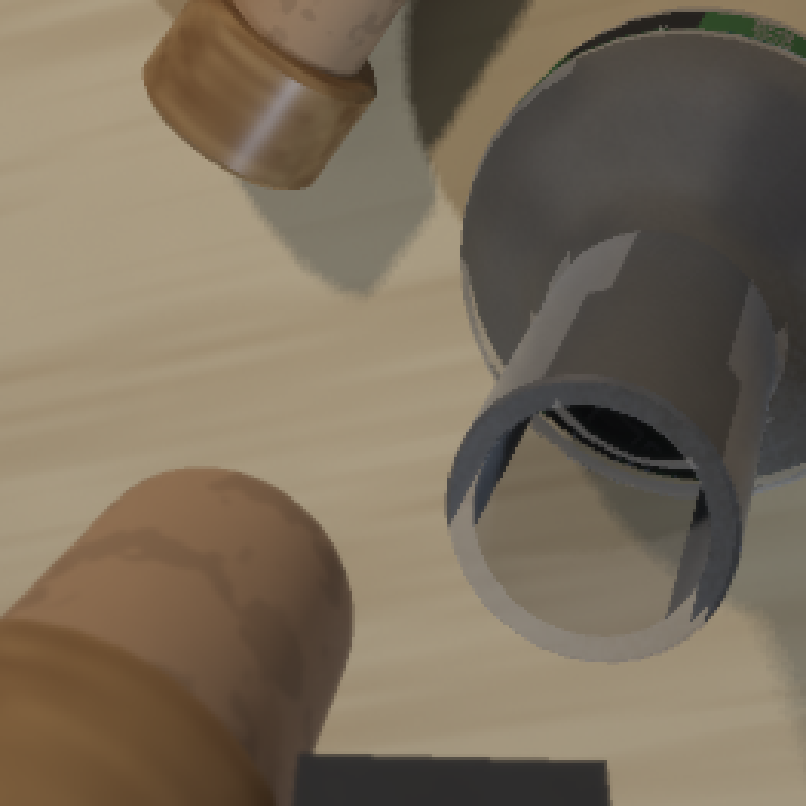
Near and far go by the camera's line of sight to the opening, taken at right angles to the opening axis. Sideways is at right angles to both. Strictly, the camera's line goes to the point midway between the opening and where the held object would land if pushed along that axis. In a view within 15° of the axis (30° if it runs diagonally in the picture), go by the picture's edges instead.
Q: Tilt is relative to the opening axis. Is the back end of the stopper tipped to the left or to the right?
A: right
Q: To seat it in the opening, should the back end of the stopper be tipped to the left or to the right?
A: left
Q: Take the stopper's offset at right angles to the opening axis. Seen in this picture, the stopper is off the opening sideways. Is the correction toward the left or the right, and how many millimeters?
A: Toward the right, 17.8 mm
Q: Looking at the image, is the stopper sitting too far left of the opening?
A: Yes
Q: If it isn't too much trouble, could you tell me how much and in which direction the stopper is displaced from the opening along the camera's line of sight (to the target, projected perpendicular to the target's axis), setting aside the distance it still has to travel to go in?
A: 2.6 mm toward the camera
